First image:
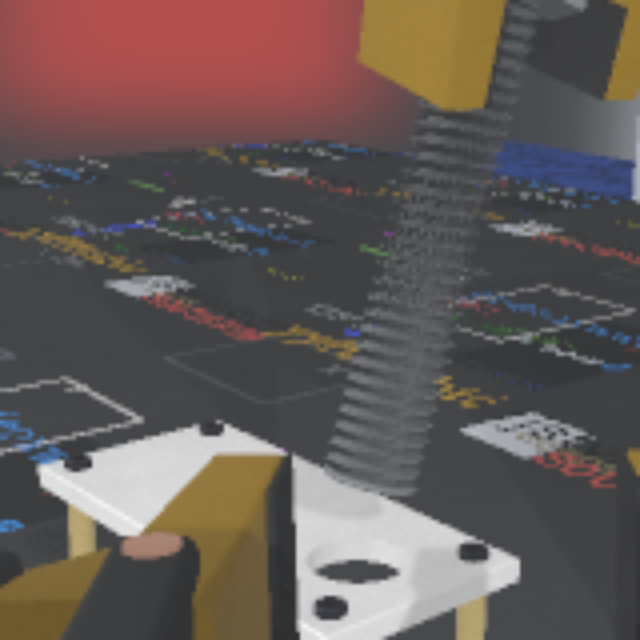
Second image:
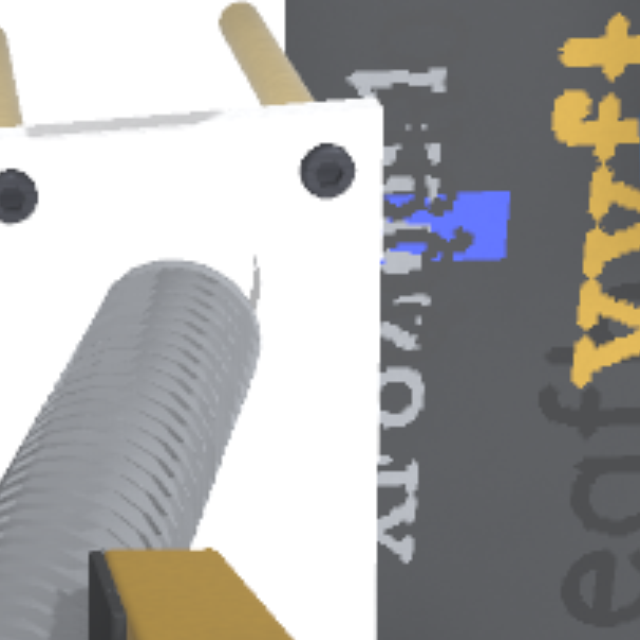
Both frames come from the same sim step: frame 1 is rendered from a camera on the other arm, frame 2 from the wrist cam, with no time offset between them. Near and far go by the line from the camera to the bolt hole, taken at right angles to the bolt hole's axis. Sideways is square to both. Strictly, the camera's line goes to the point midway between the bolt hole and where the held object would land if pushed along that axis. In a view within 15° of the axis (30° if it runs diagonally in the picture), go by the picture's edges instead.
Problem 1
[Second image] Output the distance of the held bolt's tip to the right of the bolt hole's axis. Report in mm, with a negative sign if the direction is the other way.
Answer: -1

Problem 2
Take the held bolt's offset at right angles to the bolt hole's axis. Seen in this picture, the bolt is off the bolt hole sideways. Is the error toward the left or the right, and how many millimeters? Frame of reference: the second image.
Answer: Toward the left, 1 mm

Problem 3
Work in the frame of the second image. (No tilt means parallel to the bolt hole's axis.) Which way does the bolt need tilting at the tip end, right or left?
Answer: Left

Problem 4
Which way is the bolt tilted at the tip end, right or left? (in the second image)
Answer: Right

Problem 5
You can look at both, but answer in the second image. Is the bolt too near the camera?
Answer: Yes

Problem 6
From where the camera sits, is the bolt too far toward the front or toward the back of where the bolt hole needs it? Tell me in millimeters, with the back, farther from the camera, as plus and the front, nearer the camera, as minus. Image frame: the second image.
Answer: -1 mm

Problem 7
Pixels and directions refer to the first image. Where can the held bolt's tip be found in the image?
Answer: (368, 482)

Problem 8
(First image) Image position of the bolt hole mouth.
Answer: (357, 559)

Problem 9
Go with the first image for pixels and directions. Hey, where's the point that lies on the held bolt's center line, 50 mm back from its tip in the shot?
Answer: (446, 181)

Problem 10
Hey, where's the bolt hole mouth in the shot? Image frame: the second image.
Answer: (175, 289)

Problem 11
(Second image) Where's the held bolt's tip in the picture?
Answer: (179, 335)

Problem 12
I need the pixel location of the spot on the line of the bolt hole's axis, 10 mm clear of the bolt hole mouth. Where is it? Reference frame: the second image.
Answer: (188, 328)

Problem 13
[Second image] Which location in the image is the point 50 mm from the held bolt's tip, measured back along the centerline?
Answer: (56, 597)

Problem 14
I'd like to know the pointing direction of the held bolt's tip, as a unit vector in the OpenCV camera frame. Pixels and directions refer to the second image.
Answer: [0.31, -0.41, 0.86]

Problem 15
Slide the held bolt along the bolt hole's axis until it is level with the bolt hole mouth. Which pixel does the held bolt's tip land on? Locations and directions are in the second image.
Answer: (162, 281)

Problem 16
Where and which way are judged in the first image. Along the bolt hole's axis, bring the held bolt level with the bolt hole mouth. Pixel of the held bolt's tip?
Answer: (367, 559)

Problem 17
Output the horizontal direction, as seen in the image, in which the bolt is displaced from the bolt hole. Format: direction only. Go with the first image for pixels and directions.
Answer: right

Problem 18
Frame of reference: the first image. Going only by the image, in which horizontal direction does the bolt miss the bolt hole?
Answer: Rightward
